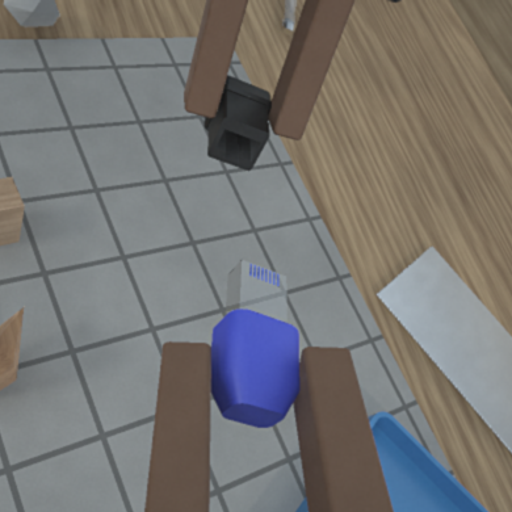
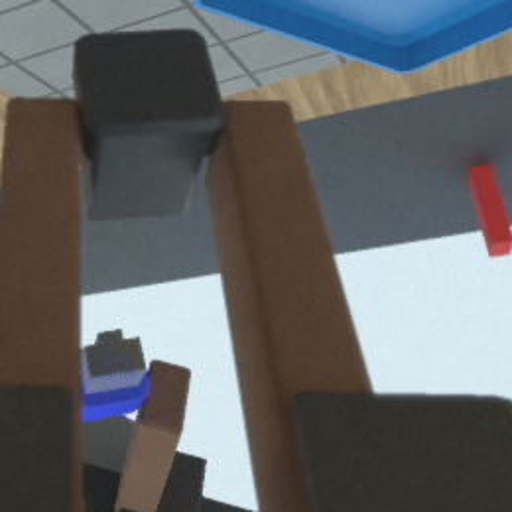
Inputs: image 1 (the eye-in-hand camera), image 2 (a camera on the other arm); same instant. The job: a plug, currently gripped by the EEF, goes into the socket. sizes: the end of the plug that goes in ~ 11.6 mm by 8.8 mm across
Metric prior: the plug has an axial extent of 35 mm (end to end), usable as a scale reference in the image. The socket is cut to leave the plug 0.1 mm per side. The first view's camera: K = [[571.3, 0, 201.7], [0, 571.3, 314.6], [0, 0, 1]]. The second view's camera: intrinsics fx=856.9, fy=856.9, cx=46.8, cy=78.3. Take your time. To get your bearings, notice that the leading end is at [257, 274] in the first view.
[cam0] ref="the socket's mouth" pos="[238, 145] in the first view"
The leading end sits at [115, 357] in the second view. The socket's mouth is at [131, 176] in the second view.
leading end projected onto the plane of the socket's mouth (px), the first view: [249, 134]
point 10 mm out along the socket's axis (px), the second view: [125, 210]

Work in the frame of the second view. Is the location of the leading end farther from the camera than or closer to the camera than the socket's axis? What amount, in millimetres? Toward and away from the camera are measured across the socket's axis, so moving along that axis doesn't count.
4 mm closer
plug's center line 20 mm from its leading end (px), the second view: [106, 379]
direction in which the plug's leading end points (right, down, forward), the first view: [0.08, -0.83, 0.56]
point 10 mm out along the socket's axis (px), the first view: [238, 164]
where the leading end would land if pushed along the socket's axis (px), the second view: [146, 202]
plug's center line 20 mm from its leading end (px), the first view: [254, 350]

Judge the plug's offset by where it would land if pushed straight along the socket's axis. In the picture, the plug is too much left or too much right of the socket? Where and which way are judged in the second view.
Too much right
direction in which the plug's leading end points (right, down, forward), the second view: [0.03, -0.52, -0.85]

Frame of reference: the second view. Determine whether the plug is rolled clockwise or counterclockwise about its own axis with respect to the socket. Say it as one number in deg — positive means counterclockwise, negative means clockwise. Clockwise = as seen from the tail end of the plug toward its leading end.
-4.7

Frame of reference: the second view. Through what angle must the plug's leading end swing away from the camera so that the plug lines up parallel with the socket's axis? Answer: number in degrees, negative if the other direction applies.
7.6

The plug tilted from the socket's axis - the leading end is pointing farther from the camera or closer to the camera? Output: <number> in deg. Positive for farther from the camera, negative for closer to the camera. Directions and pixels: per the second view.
-7.6

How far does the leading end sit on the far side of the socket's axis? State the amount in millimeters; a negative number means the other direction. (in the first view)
-3
